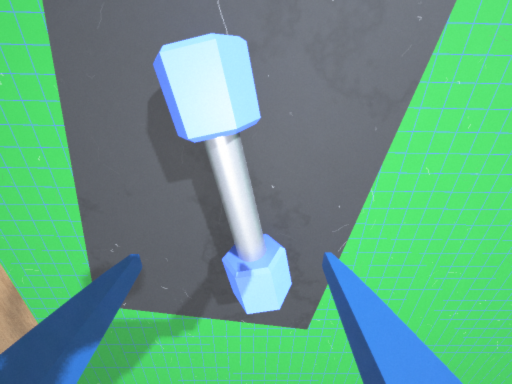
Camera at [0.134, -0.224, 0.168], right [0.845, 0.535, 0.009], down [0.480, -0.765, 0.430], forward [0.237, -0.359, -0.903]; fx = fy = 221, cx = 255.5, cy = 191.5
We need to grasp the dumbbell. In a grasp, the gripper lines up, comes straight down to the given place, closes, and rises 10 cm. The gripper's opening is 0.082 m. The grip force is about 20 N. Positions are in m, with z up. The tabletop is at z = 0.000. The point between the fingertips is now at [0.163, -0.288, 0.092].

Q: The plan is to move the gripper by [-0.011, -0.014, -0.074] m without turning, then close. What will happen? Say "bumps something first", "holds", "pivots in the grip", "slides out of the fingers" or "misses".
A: holds
